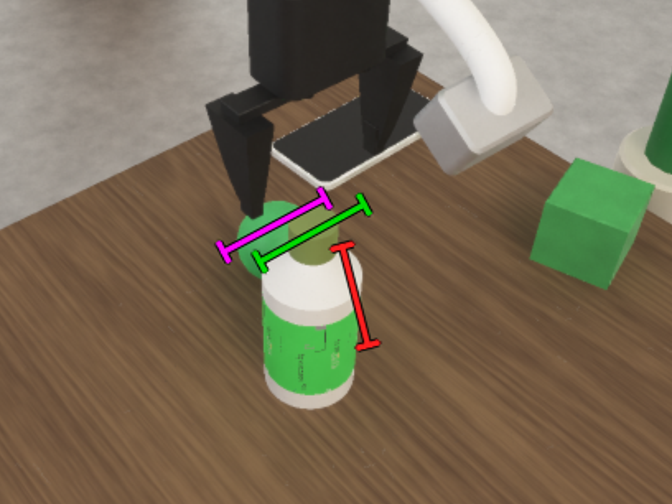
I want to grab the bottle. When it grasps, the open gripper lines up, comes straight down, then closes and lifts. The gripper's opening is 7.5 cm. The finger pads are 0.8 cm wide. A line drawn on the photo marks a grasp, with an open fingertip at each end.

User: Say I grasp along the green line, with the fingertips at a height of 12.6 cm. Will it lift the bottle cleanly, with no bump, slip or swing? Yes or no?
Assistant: Yes
